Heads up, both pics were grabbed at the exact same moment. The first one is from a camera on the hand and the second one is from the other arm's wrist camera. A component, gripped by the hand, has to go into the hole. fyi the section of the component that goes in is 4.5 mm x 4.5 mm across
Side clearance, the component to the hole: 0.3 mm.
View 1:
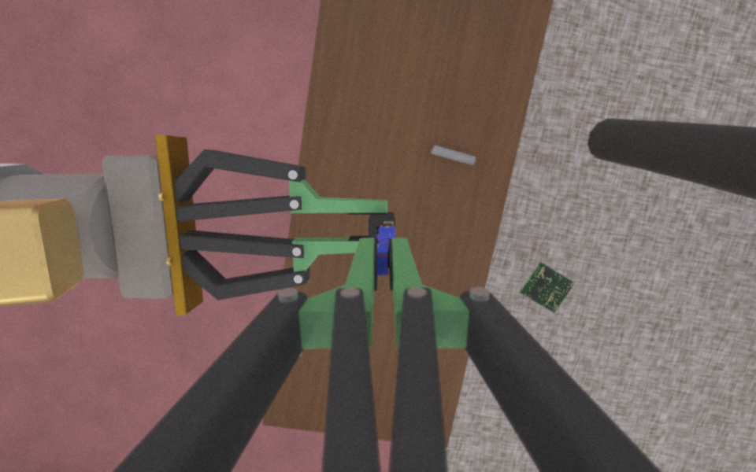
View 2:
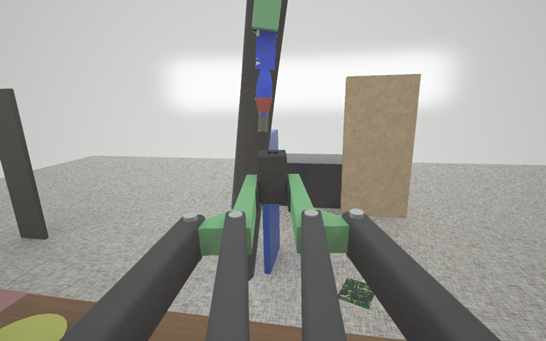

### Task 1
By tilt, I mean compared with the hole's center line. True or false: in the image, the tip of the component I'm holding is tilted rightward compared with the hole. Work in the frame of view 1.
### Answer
True

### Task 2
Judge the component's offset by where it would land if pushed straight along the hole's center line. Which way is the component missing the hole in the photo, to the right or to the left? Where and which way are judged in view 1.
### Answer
It's missing it to the right.

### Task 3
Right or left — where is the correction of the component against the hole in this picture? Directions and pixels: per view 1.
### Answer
Left

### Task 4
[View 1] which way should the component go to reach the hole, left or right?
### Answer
left

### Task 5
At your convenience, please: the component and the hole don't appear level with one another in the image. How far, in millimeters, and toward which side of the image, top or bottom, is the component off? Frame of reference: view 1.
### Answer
Toward the top, 4 mm

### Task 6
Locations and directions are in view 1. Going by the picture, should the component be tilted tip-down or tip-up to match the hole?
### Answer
tip-down
